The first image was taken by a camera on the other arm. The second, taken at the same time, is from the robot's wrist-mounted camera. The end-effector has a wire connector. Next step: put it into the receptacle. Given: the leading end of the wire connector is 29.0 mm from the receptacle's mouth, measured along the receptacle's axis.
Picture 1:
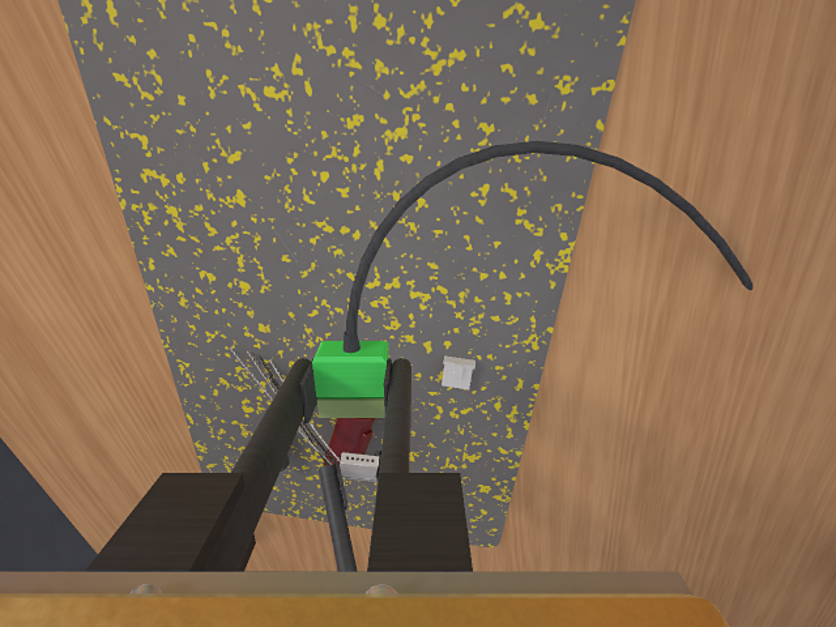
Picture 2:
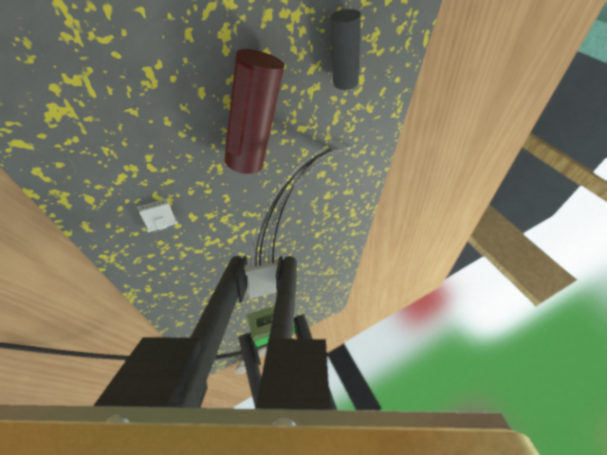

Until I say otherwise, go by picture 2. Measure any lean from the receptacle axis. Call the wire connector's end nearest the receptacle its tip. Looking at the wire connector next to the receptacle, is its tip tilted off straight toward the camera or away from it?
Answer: Its tip is tilted off toward the camera.

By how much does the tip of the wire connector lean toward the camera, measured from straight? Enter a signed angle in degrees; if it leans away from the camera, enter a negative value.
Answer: 25.1°

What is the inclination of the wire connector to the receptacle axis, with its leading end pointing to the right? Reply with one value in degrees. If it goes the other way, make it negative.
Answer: -9.2

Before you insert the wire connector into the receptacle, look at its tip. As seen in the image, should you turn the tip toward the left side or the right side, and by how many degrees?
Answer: The right side, 9.2 degrees

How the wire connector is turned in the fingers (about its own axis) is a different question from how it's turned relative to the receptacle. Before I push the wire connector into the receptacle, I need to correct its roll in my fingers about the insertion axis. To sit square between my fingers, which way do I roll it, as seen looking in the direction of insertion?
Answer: Clockwise

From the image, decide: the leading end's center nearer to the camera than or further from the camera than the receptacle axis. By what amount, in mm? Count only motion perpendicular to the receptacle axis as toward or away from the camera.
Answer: 4.4 mm further
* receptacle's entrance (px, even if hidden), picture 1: (356, 406)
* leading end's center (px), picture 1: (360, 459)
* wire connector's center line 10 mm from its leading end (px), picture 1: (358, 468)
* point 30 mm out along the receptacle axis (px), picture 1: (360, 469)
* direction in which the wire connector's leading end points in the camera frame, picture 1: [0.16, -0.64, -0.75]
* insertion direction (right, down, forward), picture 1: [0.00, -0.91, -0.42]
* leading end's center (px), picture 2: (263, 292)
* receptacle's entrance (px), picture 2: (270, 318)
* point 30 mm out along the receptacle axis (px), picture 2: (264, 300)
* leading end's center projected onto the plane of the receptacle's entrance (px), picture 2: (269, 311)
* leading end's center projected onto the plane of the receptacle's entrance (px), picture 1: (355, 399)
